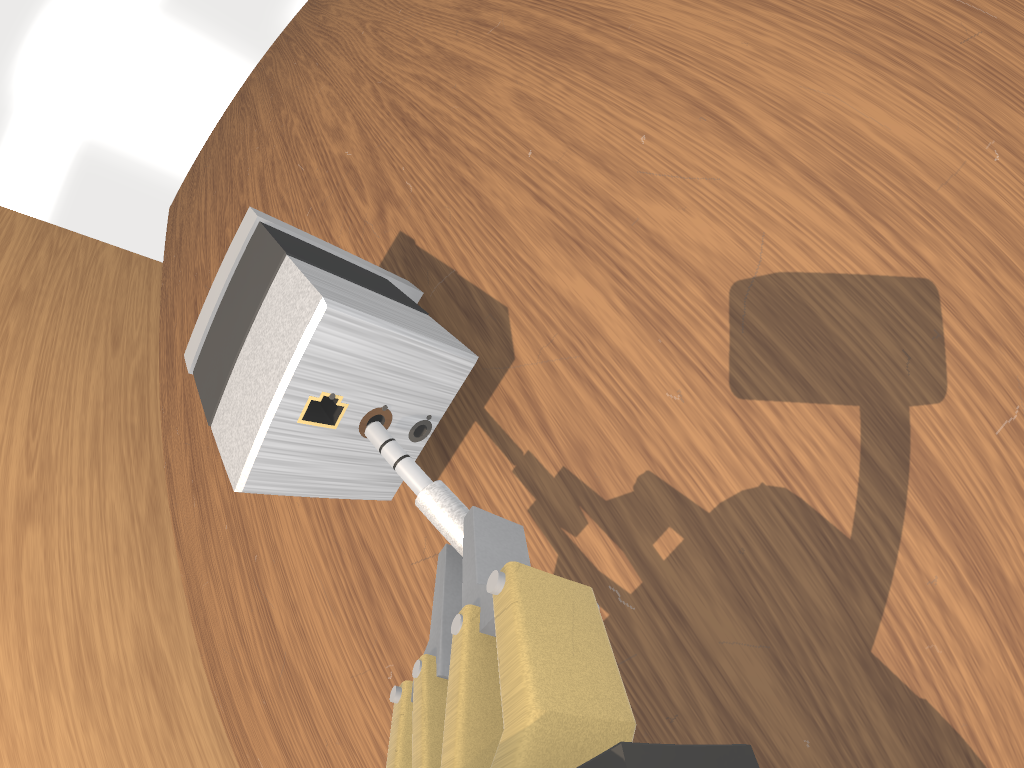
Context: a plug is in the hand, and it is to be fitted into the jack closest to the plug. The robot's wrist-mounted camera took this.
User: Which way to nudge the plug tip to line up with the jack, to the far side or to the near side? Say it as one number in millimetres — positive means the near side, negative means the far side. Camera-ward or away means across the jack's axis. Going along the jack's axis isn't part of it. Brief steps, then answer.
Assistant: Tip at (371, 427), jack at (375, 423)
Gap along the axis ≈ 3.0 mm
Pushed straight in, it lands at (367, 421)
Its miss has a component of 6.4 px to the near side
Scale that way ≈ 2.08 px/mm
Offset = 6.4 / 2.08 = 3.1 mm
=> -3.1
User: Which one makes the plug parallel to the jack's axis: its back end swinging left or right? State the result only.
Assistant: left
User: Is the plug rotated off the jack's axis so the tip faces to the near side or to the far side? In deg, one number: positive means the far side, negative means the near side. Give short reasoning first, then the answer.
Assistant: If it were straight, the plug would be seen about 48° from end-on
It's seen about 58° from end-on
Its back end leans 58 - 48 = 10° to the far side, so its tip points to the near side
=> -10
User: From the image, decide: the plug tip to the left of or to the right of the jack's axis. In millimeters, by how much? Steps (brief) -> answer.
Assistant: Tip at (371, 427), jack at (375, 423)
Gap along the axis ≈ 3.0 mm
Pushed straight in, it lands at (367, 421)
Its miss has a component of 6.0 px left
Scale that way ≈ 3.03 px/mm
Offset = 6.0 / 3.03 = 2.0 mm
=> 2.0 mm left
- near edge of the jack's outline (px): (371, 417)
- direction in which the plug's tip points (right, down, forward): [-0.69, -0.60, 0.40]
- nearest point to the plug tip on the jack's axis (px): (379, 428)
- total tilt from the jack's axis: 11 degrees
